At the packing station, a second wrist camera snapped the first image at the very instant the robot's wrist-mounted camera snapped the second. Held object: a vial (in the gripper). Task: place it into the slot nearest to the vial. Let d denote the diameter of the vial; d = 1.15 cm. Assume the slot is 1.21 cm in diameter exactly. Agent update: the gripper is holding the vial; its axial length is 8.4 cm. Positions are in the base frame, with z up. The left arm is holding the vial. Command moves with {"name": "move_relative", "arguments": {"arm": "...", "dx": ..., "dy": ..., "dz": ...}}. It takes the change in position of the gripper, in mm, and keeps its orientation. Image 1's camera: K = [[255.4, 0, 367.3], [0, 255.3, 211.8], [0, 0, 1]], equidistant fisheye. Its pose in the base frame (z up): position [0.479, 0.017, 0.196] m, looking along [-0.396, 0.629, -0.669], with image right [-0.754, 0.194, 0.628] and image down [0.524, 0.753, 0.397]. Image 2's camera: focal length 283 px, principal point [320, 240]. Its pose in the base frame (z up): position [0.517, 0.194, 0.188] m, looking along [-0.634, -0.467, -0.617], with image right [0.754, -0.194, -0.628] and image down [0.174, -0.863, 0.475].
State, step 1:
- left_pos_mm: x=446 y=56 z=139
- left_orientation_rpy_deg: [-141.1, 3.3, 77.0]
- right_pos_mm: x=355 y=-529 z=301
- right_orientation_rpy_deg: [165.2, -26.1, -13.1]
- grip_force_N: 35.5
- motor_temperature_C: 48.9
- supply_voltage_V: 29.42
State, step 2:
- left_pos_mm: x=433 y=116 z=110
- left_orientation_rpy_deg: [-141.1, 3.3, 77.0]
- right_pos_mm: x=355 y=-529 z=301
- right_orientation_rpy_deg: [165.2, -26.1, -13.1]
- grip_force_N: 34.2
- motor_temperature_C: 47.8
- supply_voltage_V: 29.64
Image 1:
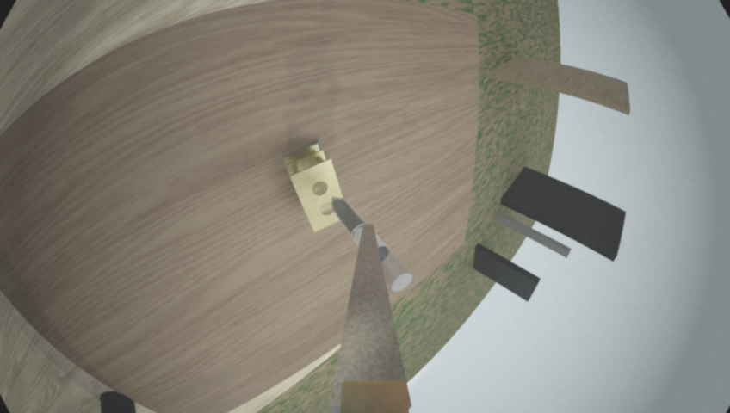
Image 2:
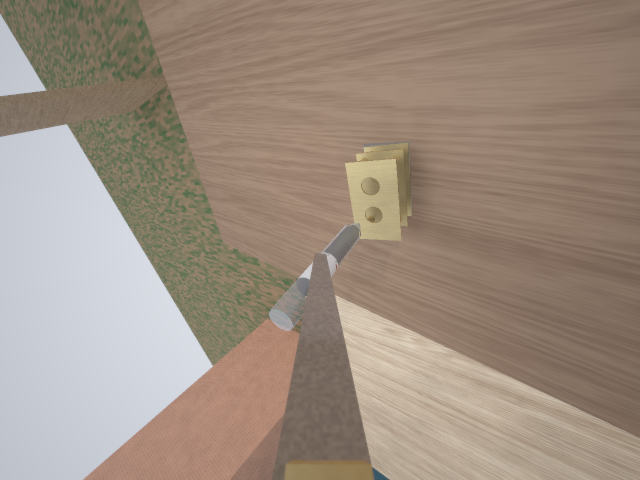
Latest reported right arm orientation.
[165.2, -26.1, -13.1]
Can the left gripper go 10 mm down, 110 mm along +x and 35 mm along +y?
{"name": "move_relative", "arguments": {"arm": "left", "dx": 110, "dy": 35, "dz": -10}}
